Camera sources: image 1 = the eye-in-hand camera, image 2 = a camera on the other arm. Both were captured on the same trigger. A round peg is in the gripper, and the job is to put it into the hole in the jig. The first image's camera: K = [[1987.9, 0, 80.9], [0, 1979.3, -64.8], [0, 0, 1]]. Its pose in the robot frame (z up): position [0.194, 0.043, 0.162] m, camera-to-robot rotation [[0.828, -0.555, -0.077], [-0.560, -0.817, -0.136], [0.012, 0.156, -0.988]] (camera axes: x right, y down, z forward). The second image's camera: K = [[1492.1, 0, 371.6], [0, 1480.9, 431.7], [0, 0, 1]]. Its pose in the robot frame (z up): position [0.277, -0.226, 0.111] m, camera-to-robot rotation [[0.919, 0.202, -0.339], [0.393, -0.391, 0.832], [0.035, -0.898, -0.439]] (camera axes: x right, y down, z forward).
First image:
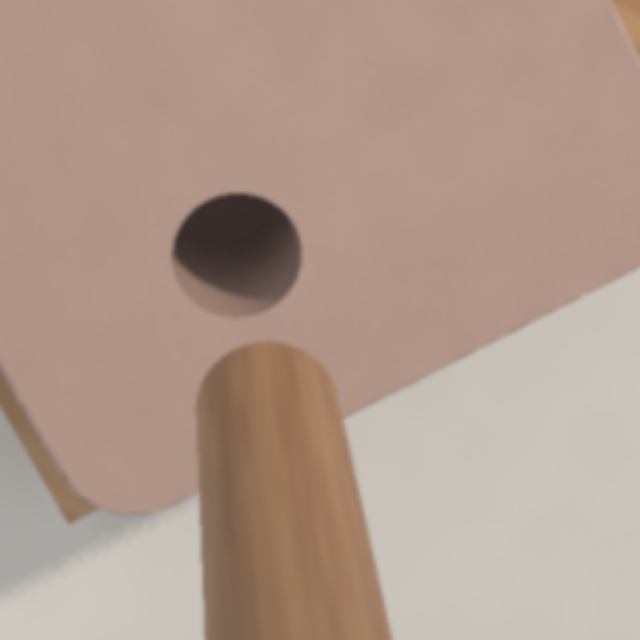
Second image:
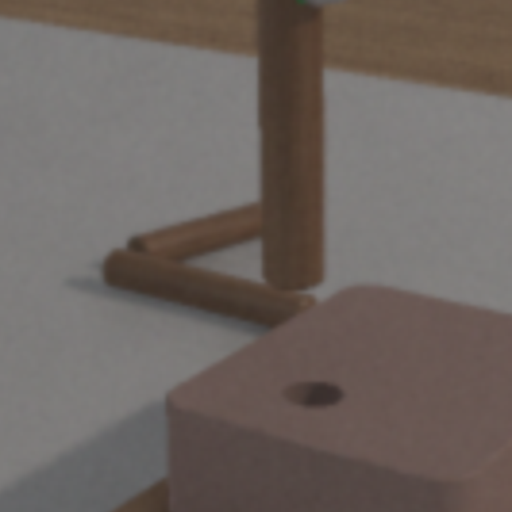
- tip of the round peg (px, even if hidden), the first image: (267, 405)
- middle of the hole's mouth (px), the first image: (236, 255)
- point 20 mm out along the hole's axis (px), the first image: (261, 340)
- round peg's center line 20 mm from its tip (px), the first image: (282, 527)
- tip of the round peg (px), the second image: (294, 282)
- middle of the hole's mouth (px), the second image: (313, 393)
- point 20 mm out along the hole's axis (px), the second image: (315, 287)
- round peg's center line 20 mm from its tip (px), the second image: (292, 165)
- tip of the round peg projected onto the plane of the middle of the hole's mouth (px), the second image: (292, 399)
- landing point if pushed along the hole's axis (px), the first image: (240, 305)
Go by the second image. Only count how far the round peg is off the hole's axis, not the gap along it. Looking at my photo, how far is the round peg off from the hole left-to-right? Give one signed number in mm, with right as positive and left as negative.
-4 mm
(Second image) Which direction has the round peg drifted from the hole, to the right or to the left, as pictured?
It has drifted to the left.
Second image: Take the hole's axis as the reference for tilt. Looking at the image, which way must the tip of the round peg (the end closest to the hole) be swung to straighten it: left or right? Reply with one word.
left
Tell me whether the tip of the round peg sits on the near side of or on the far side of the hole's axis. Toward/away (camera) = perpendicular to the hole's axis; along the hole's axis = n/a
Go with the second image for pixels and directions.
near side
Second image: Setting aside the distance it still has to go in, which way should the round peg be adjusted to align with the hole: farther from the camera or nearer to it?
Farther
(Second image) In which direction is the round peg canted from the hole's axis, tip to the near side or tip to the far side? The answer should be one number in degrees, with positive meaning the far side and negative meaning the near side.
-3
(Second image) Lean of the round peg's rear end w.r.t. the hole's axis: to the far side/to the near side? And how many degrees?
3° to the far side
